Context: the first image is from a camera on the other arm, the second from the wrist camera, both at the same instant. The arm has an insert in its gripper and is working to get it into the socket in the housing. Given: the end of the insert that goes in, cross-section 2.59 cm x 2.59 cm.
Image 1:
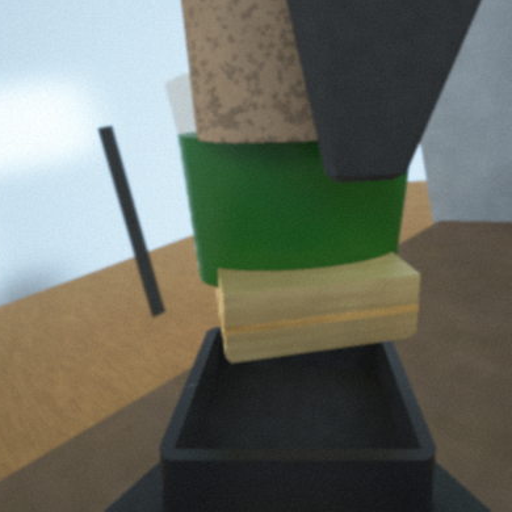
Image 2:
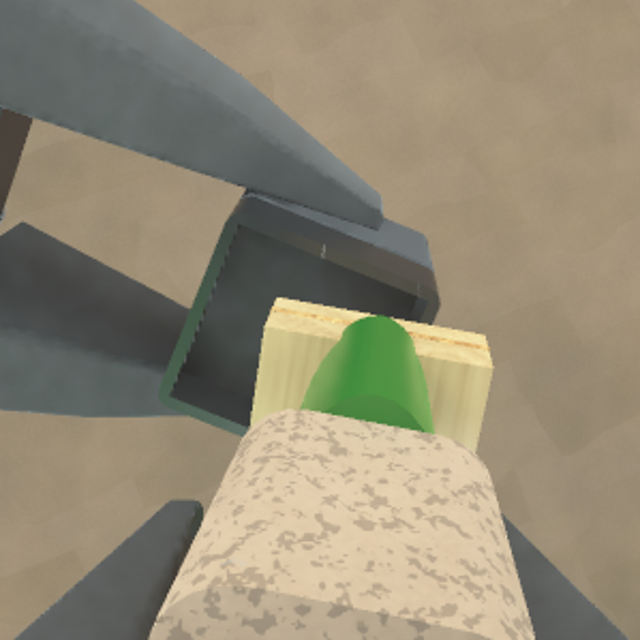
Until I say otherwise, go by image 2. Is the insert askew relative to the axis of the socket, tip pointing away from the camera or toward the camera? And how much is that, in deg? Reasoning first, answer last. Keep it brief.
If it were straight, the insert would be seen about 31° from end-on
It's seen about 30° from end-on
Its tail end leans 31 - 30 = 1° toward the camera, so its tip points away from the camera
Answer: 1° away
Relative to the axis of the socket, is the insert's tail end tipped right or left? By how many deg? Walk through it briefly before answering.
Tip at (364, 405)
30 mm back along its center line: (345, 587)
If it were straight, that would be at (360, 595)
The difference has a component of 15.2 px left
At about 11.4 px/mm, that's 15.2 / 11.4 = 1.3 mm
Its tail end leans asin(1.3 / 30) = 2° that way, so its tip points right
Answer: 2° left
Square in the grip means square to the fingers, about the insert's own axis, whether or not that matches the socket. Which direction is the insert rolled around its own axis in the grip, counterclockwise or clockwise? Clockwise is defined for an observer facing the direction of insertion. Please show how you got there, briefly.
Across its tip, its midline runs from (269, 387) to (459, 423)
Square in the fingers, that would run from (268, 398) to (461, 412)
So it's rolled about 7° clockwise
Answer: Clockwise
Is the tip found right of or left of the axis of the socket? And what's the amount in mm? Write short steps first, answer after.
Tip at (364, 405), socket at (296, 349)
Gap along the axis ≈ 5.7 mm
Pushed straight in, it lands at (364, 382)
Its miss has a component of 71.4 px right
Scale that way ≈ 7.41 px/mm
Offset = 71.4 / 7.41 = 9.6 mm
Answer: 9.6 mm right
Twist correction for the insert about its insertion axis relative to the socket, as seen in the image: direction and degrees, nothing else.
clockwise 14°
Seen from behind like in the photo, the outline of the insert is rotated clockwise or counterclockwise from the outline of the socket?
counterclockwise
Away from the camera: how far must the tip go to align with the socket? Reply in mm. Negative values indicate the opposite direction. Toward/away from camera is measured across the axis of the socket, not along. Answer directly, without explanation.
-3.5
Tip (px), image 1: (301, 307)
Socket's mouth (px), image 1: (297, 377)
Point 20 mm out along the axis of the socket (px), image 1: (297, 237)
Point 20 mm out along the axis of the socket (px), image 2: (277, 439)
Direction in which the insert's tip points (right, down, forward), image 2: [0.08, -0.17, 0.98]
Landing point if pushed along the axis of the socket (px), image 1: (301, 340)
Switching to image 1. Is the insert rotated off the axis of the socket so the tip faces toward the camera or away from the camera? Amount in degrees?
3° away
